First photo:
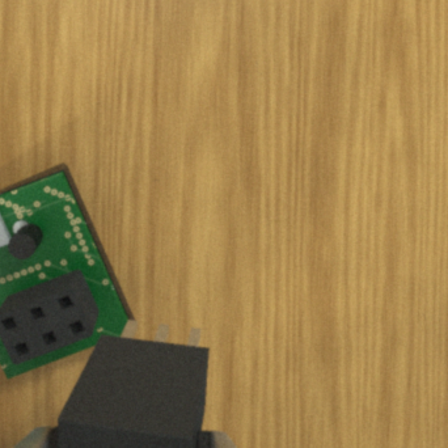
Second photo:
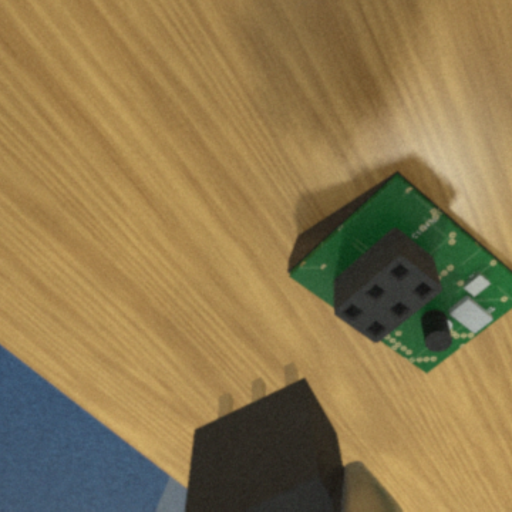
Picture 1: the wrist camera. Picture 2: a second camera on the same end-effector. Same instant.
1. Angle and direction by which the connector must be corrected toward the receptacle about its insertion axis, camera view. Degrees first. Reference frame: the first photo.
24° counterclockwise
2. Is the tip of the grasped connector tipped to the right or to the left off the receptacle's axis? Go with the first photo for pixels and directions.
right
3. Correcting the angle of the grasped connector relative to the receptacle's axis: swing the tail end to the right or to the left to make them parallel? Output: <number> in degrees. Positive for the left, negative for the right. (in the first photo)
-9
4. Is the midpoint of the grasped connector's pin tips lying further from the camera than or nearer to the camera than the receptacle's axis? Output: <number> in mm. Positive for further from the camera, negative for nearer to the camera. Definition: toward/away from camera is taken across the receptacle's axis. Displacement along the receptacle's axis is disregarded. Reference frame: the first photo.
-10.3
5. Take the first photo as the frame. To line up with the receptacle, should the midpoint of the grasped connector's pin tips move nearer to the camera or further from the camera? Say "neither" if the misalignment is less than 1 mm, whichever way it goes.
further
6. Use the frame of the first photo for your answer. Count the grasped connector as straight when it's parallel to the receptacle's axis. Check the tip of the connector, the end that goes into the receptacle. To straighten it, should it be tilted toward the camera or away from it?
Away from it
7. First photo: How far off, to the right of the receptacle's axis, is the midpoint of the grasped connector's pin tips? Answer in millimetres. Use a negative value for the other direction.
31.2
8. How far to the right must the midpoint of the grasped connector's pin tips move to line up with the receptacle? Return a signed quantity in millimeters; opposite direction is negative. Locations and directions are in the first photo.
-31.2
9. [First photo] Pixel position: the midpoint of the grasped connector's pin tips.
(163,342)
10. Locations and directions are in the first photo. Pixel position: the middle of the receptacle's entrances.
(42,326)
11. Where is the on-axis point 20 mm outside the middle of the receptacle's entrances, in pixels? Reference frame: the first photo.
(21,371)
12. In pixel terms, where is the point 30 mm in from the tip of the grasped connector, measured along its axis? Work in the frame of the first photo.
(132,436)
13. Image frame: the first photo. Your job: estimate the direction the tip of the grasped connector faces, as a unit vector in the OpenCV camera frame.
[0.10, -0.25, 0.96]
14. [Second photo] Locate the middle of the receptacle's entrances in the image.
(387,301)
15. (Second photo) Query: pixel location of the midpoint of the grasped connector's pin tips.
(266,395)
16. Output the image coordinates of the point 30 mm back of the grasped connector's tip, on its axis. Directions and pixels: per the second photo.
(270,505)
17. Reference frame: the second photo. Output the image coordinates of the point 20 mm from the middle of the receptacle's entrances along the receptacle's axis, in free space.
(396,363)
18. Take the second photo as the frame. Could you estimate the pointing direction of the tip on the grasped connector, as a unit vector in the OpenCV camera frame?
[-0.19, -0.31, 0.93]
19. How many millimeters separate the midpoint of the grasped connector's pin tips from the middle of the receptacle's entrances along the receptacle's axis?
12.8 mm
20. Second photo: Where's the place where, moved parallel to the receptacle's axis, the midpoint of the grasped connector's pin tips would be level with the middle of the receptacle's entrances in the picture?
(271,354)
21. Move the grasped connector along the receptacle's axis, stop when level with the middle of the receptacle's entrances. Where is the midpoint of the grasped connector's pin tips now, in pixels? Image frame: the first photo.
(164,316)
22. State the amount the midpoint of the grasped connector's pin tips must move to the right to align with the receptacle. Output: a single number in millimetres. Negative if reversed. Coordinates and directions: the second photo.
28.6
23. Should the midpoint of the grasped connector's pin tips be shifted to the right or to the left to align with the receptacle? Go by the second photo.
right
